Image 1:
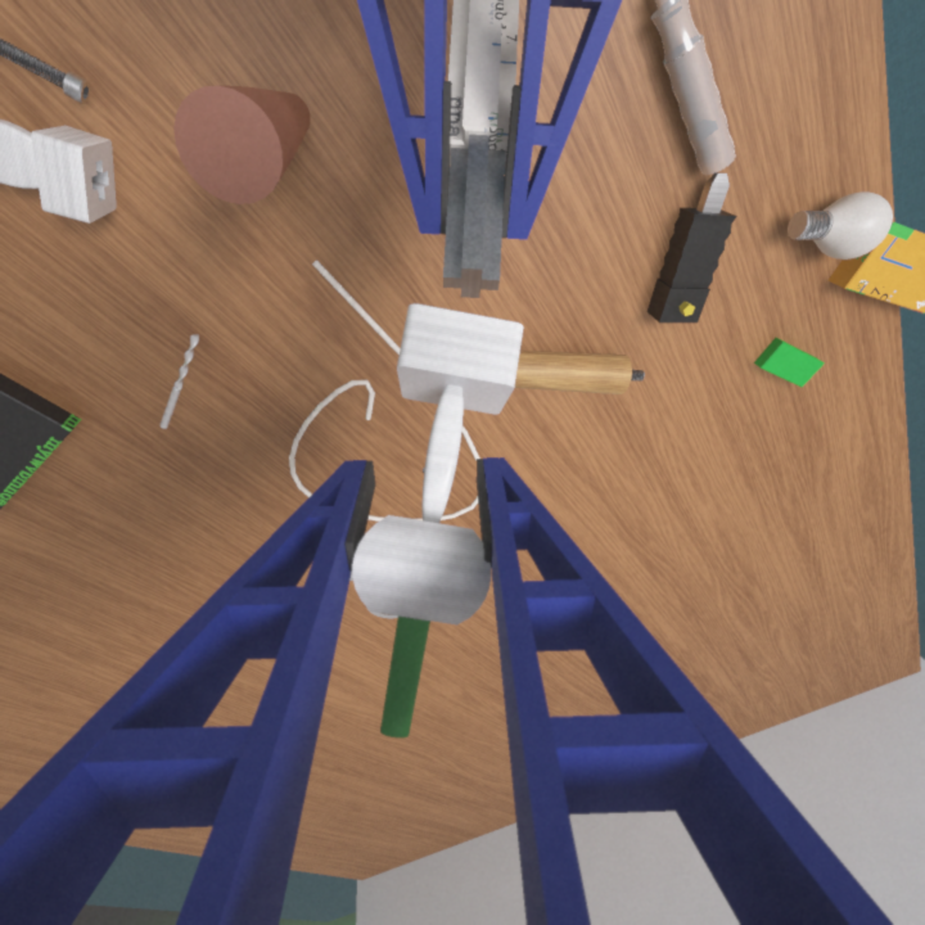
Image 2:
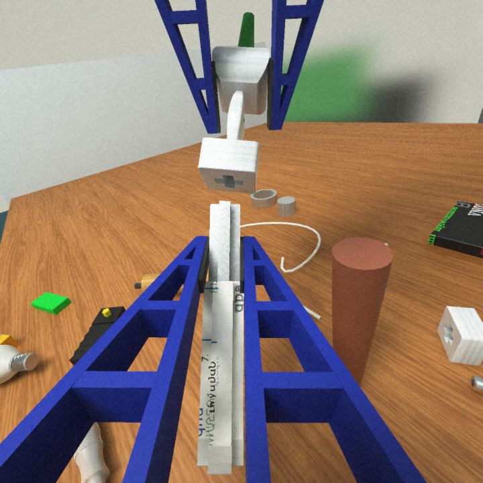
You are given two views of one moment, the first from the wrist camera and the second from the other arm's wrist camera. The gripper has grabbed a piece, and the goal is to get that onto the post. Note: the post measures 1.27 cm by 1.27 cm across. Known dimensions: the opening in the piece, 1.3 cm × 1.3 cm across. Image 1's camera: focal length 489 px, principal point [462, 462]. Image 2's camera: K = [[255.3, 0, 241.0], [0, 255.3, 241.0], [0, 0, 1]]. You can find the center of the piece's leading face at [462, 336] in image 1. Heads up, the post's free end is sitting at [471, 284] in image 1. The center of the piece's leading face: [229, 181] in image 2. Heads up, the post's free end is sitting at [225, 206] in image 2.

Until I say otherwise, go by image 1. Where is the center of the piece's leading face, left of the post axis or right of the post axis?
left

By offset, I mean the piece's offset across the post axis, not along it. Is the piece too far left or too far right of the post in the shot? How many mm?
Left, 1.2 mm

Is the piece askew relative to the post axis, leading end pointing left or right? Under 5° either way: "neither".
right

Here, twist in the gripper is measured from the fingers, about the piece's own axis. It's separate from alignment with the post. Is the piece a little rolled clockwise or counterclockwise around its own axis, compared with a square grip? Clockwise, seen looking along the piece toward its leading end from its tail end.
clockwise

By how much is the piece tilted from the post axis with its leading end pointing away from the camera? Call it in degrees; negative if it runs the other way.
0

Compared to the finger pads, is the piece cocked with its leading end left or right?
right

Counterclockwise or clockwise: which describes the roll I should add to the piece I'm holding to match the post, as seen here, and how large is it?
Counterclockwise, 3°.

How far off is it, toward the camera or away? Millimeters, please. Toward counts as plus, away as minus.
-1.6 mm
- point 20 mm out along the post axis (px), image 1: [466, 368]
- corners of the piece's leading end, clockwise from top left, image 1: [408, 301], [525, 323], [506, 363], [412, 346]
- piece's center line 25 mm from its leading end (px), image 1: [444, 443]
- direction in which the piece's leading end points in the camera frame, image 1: [0.16, -0.97, 0.15]
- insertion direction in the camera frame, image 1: [0.05, -0.99, 0.16]
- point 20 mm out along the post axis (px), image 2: [226, 163]
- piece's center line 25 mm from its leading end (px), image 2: [235, 132]
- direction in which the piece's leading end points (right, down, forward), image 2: [-0.11, 0.98, -0.18]
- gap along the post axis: 11.8 mm
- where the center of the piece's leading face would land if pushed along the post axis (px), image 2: [228, 207]
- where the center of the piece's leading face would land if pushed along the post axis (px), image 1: [465, 287]
